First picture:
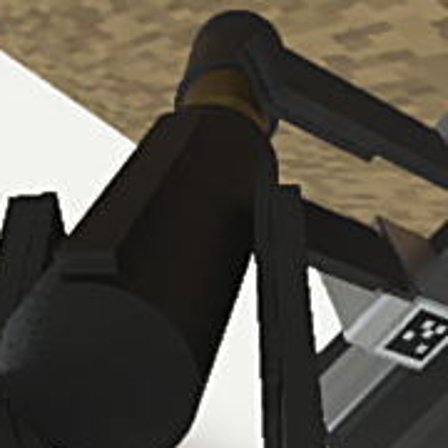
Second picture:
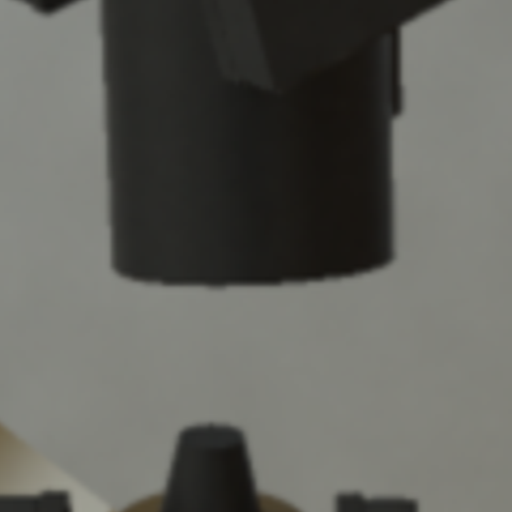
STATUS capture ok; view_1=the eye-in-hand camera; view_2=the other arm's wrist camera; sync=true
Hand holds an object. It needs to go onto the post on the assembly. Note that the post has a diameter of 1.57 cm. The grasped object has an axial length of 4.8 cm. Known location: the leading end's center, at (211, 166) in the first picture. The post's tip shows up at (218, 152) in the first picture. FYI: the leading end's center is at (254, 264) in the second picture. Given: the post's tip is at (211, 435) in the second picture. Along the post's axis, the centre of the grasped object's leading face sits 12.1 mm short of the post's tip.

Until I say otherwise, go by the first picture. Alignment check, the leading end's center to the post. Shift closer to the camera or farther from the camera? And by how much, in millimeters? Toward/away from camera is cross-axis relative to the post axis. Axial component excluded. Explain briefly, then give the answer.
The first picture: leading end at (211, 166), post at (218, 152)
The second picture: leading end at (254, 264), post at (211, 435)
Let g be the gap along the axis, d the offset away from the first picture's camera, and s the offset to the right in the first picture
s ≈ -0.6 mm
In the first picture it looks 2.2 mm out along the axis: 0.43 g + 0.9 d = 2.2
In the second picture it looks 11.9 mm out along the axis: 0.93 g - 0.13 d - 0.34 s = 11.9
Solving: g = 12.1 mm, d = -3.3 mm
=> 3.3 mm farther
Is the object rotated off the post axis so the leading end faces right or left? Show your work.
Leading end at (211, 166)
30 mm back along its center line: (152, 276)
If it were straight, that would be at (186, 283)
The difference has a component of 35.0 px left
At about 8.88 px/mm, that's 35.0 / 8.88 = 3.9 mm
Its rear end leans asin(3.9 / 30) = 7° that way, so its leading end points right
=> right
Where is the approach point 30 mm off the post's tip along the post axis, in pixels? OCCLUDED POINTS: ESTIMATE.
(197, 252)
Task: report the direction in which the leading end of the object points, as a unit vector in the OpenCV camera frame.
[0.18, -0.24, 0.95]
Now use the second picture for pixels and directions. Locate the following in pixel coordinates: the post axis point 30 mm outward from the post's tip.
(217, 11)
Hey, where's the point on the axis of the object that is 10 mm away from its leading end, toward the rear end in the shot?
(249, 122)
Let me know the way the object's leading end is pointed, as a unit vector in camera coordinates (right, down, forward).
[0.03, 1.00, 0.09]
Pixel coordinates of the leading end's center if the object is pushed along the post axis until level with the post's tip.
(251, 426)
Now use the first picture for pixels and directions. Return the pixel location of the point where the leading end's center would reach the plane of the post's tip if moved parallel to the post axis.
(218, 133)
